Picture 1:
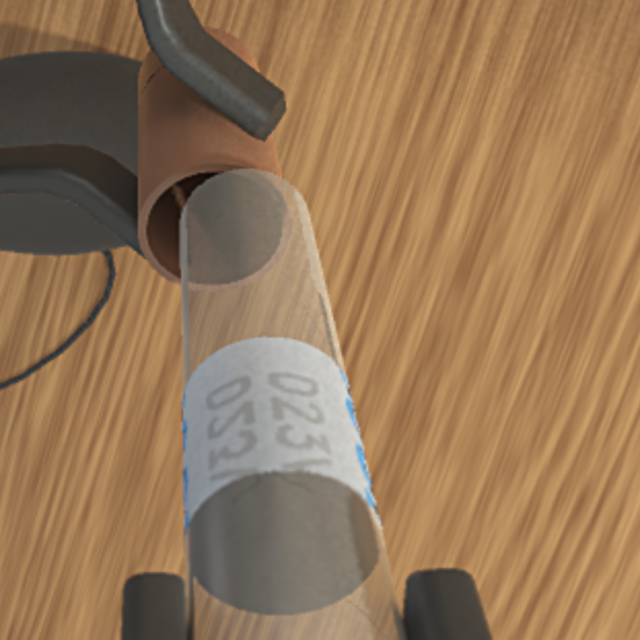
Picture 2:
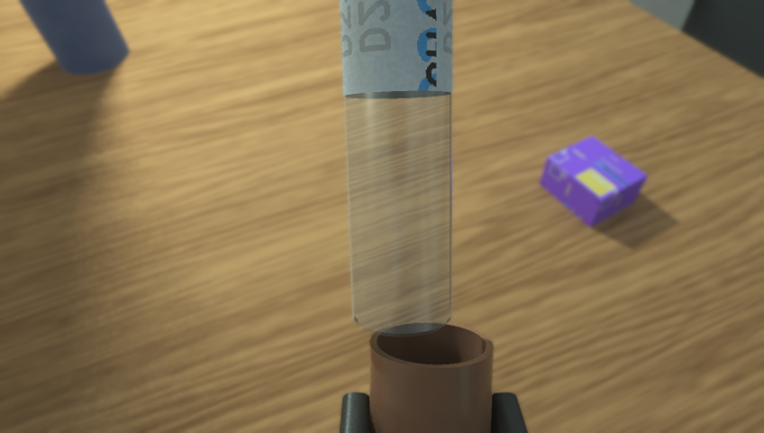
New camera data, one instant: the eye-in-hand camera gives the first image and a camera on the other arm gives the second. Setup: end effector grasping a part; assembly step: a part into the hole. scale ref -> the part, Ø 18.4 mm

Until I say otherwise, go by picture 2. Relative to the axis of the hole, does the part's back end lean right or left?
left
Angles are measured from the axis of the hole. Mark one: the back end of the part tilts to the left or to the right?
left
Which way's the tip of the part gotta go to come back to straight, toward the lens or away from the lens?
Toward
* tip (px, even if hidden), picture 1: (244, 223)
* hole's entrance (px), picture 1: (214, 230)
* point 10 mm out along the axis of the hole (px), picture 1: (218, 269)
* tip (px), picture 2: (402, 318)
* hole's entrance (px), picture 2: (430, 341)
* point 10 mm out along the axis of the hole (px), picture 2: (431, 288)
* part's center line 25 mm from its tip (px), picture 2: (399, 183)
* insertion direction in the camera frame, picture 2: [-0.01, 0.99, 0.13]
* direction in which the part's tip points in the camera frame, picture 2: [0.03, 0.98, 0.18]
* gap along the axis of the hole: 3.9 mm
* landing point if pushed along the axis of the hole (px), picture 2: (401, 338)
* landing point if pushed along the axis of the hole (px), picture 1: (242, 208)
